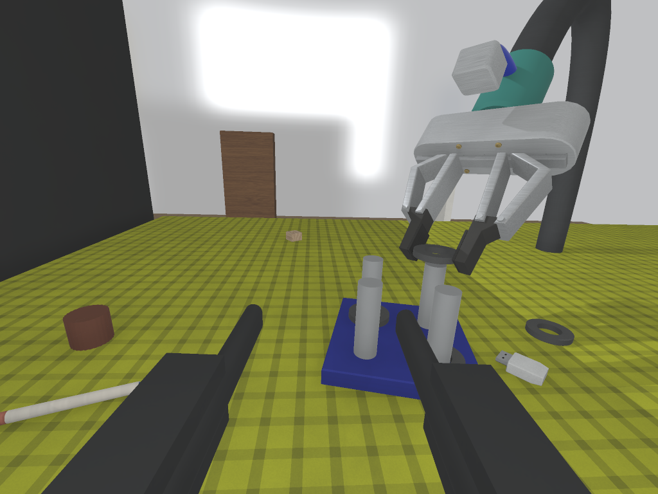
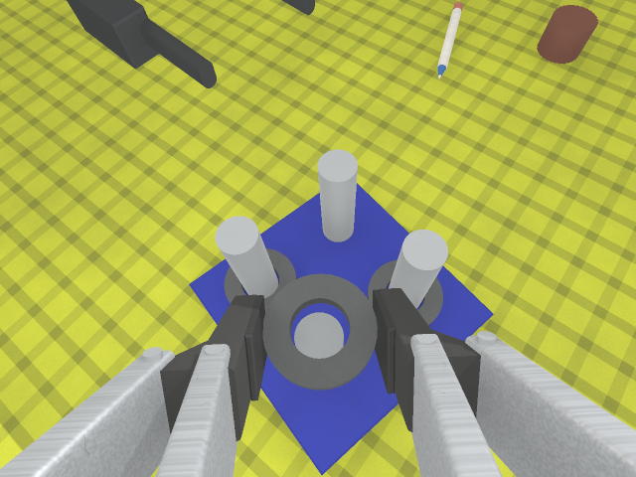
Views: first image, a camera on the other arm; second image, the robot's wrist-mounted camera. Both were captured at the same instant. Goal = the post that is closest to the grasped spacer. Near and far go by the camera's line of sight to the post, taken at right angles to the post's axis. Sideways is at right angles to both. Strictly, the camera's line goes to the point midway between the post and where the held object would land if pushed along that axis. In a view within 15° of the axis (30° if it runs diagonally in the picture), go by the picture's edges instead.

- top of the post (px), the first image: (435, 263)
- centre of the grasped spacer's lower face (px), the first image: (435, 256)
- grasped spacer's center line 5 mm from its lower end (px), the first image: (436, 251)
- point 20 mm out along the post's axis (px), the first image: (439, 241)
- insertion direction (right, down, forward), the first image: [-0.03, 0.96, 0.29]
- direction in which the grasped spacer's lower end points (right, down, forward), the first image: [-0.03, 0.96, 0.29]
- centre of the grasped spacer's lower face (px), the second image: (320, 331)
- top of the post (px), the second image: (318, 336)
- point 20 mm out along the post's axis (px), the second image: (315, 321)
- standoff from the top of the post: 6.2 mm
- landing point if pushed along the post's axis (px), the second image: (321, 335)
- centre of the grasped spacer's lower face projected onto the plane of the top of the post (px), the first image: (434, 263)
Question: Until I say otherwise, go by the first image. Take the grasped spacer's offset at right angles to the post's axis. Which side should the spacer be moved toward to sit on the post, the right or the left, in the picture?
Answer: right
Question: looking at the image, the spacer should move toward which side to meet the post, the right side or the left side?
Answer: the right side
